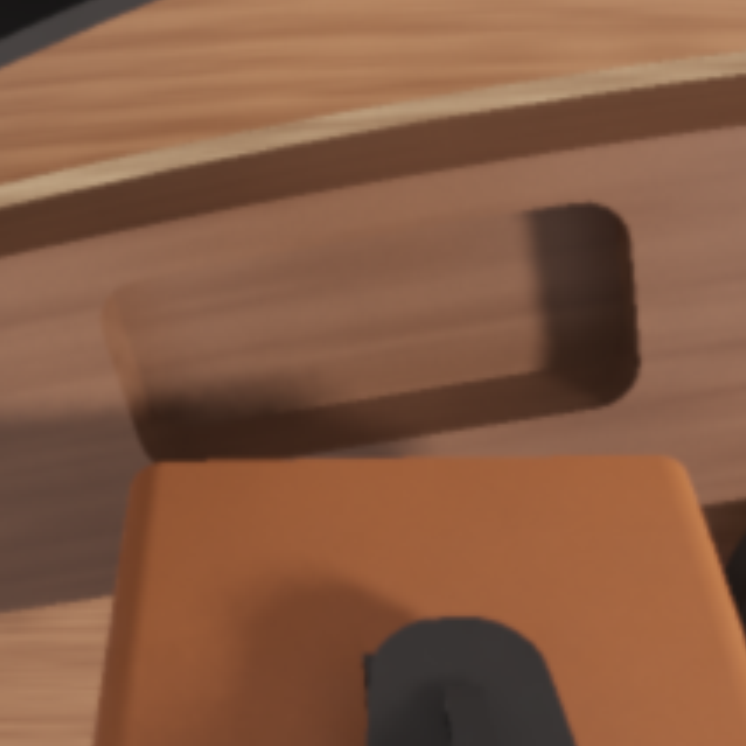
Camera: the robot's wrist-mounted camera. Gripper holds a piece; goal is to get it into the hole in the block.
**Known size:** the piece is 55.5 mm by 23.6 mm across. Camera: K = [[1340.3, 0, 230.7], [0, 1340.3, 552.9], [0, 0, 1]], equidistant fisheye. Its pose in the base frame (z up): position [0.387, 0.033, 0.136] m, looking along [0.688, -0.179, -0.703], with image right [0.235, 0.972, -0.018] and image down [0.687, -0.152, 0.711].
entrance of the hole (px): (376, 344)
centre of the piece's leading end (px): (410, 548)
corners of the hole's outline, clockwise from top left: (87, 290), (627, 194), (642, 401), (153, 481)
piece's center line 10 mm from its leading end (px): (416, 616)
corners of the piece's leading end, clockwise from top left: (126, 461), (693, 453), (657, 626), (148, 635)
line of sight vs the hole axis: 32°
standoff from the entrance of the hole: 24.1 mm
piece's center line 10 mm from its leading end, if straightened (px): (416, 616)
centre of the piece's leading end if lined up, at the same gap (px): (388, 477)
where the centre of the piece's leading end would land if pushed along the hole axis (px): (396, 411)
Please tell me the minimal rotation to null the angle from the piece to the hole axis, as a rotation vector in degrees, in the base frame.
[0, 0, 0]
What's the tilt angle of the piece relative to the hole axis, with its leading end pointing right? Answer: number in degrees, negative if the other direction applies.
0
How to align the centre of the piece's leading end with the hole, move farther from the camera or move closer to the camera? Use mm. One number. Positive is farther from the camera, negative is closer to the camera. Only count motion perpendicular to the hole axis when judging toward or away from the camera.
-9.4
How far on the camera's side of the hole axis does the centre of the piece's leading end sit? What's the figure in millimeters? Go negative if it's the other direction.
-9.4
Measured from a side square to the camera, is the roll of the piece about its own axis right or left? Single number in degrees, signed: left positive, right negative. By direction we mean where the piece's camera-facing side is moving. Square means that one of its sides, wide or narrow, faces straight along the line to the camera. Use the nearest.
-6
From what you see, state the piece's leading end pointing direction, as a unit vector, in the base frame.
[0.08, 0.00, -1.00]
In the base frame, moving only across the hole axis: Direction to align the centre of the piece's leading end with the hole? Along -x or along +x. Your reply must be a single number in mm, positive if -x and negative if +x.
9.5
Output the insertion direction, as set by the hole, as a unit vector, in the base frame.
[0.08, 0.00, -1.00]
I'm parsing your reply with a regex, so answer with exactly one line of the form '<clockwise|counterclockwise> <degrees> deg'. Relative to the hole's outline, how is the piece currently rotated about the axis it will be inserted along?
clockwise 10 deg
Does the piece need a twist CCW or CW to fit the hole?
It needs a 10° twist CCW.
